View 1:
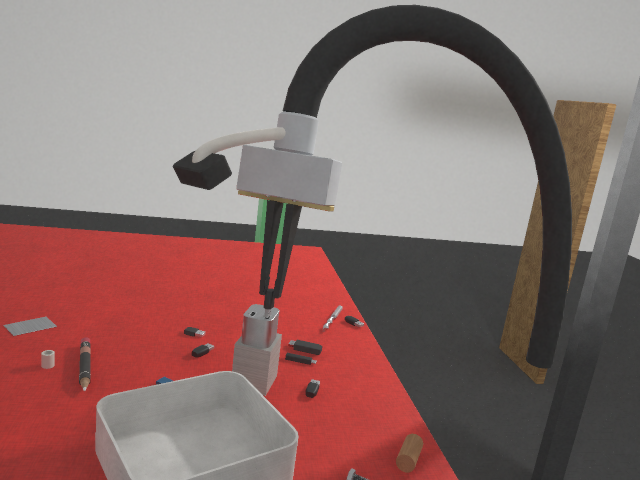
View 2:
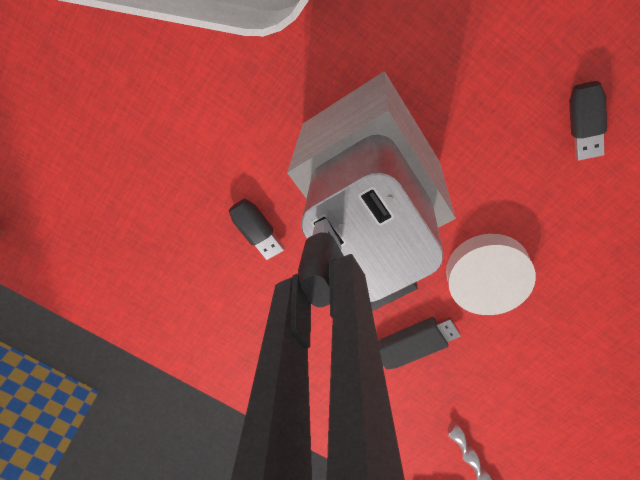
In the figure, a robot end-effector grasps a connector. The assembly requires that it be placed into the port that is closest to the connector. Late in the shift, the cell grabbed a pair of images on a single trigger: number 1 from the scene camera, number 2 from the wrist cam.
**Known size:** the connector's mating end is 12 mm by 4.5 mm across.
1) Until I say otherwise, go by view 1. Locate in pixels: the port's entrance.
(267, 316)
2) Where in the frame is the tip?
(267, 316)
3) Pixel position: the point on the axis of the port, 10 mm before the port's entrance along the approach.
(268, 309)
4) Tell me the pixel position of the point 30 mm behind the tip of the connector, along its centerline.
(270, 293)
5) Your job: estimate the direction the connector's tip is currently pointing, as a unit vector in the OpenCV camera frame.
[-0.13, 0.95, 0.29]
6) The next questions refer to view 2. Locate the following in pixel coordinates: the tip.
(328, 234)
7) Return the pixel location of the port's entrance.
(328, 232)
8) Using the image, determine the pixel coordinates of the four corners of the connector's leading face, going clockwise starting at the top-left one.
(314, 223), (326, 218), (342, 246), (330, 250)
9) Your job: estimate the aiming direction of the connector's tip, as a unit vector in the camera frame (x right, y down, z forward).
[0.10, -0.48, 0.87]
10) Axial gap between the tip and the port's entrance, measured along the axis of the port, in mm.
1 mm
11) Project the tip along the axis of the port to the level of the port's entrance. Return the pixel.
(328, 233)
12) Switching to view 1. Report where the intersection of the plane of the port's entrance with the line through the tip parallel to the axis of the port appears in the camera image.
(267, 316)
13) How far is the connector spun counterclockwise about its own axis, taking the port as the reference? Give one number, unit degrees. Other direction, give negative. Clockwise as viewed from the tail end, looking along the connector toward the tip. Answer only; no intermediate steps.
-7
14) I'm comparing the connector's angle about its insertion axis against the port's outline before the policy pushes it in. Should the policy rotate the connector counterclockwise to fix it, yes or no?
Yes.
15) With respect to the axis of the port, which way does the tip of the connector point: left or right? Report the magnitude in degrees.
0°
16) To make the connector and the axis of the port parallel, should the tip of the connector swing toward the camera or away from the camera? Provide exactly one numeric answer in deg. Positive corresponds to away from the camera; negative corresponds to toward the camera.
-2
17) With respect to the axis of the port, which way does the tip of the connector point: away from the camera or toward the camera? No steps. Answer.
away
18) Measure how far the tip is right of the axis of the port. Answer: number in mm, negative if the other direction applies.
0
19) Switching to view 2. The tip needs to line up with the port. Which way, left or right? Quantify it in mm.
0 mm
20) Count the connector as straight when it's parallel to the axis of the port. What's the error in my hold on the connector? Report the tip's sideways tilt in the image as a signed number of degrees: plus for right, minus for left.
2°
